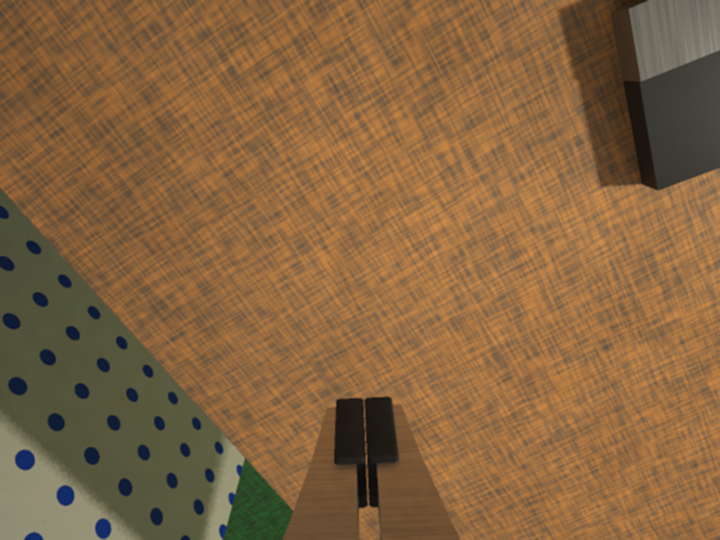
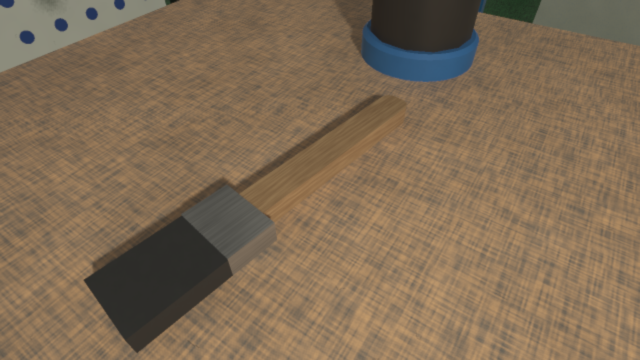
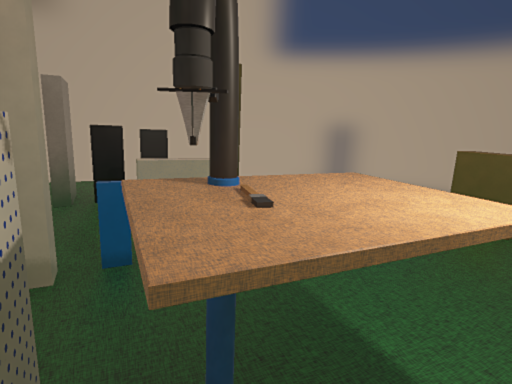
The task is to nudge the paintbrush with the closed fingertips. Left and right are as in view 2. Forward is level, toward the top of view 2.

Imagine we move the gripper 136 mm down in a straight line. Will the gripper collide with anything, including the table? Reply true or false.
true
